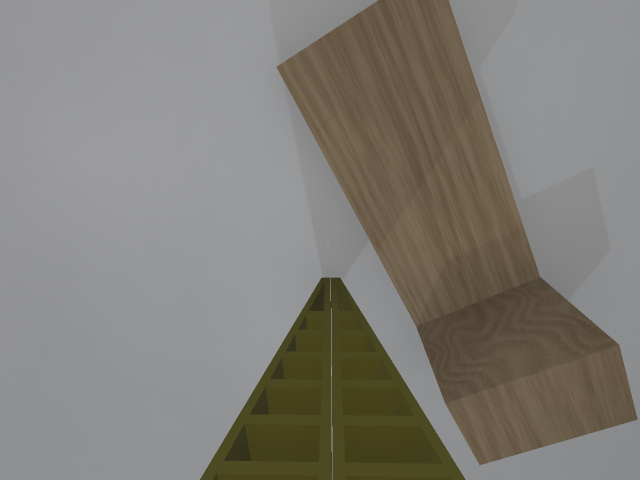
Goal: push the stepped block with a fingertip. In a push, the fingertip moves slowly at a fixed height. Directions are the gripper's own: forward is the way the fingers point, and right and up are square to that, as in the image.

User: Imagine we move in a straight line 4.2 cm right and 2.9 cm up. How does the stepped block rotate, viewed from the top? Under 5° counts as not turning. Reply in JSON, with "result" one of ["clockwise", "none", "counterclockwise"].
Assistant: {"result": "clockwise"}
